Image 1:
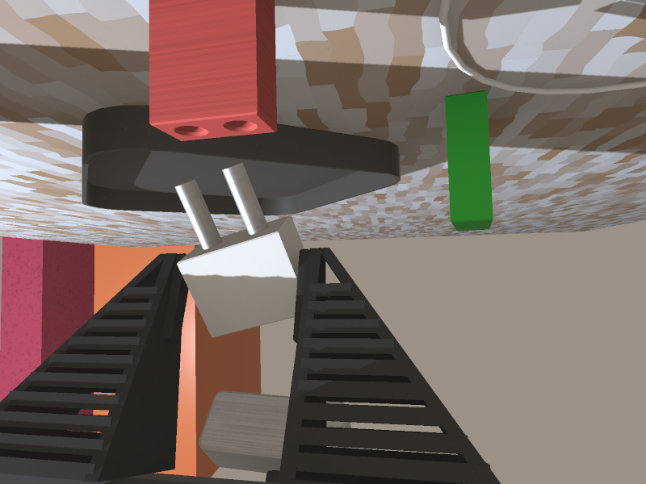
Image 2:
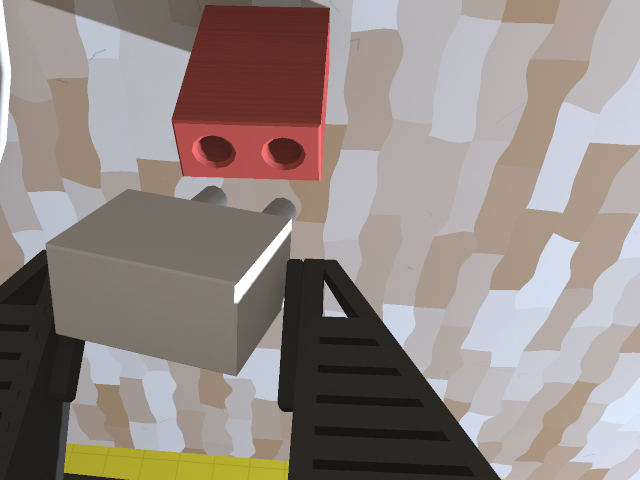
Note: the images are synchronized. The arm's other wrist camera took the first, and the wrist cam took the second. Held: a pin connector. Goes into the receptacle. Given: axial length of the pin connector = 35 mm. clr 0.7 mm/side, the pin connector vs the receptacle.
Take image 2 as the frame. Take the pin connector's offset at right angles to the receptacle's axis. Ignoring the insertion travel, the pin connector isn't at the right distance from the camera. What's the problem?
It's too far from the camera.
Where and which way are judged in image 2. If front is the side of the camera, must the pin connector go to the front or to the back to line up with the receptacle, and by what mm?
To the front, 1.5 mm.
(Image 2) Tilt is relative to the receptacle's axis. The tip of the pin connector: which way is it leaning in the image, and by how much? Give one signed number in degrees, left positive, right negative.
-18°
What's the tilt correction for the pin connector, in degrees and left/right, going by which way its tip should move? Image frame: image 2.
18° left
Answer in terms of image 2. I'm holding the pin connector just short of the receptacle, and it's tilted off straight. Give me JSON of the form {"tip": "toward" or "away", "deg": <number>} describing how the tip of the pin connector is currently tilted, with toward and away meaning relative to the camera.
{"tip": "away", "deg": 20}
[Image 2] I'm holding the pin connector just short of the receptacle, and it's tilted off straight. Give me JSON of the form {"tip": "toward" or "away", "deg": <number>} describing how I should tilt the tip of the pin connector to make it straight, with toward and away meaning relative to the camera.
{"tip": "toward", "deg": 20}
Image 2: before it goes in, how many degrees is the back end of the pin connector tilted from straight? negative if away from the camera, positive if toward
+20°
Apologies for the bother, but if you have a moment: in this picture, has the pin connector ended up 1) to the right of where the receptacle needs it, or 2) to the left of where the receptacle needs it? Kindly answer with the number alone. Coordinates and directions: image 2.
1
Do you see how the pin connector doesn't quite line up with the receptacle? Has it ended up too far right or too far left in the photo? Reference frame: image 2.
It's ended up too far right.
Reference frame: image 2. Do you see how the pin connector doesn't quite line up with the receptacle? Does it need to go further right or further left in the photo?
It needs to go further left.
